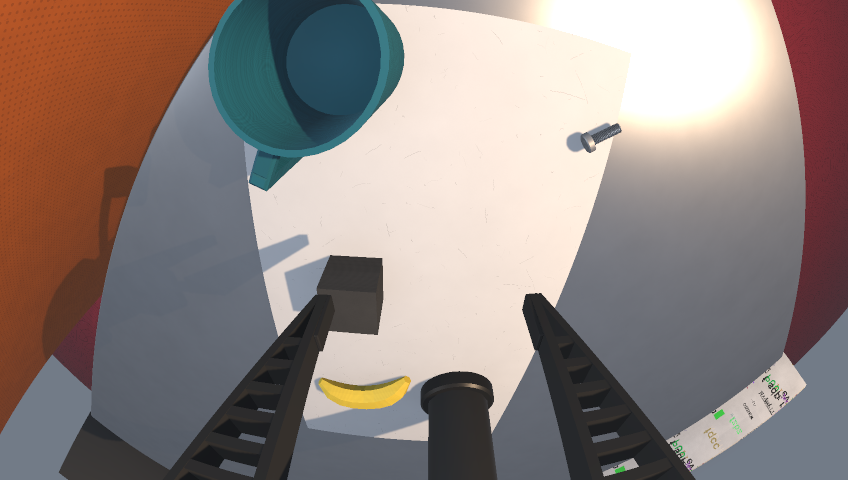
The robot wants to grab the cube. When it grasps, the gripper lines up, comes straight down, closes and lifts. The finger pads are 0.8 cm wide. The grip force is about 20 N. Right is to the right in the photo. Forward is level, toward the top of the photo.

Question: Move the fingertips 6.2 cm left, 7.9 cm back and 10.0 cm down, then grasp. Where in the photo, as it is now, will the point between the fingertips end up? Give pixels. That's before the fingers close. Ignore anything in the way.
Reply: (347, 292)

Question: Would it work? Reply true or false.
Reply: true

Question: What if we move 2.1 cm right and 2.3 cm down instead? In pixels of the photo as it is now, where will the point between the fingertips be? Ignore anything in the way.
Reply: (475, 268)

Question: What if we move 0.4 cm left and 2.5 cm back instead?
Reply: (419, 346)

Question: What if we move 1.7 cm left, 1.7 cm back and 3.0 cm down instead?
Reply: (391, 288)

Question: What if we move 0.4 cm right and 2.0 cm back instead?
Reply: (437, 338)

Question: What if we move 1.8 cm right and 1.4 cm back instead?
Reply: (472, 328)

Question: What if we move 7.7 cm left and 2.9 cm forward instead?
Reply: (225, 238)

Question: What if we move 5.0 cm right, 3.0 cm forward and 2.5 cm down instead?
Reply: (549, 204)
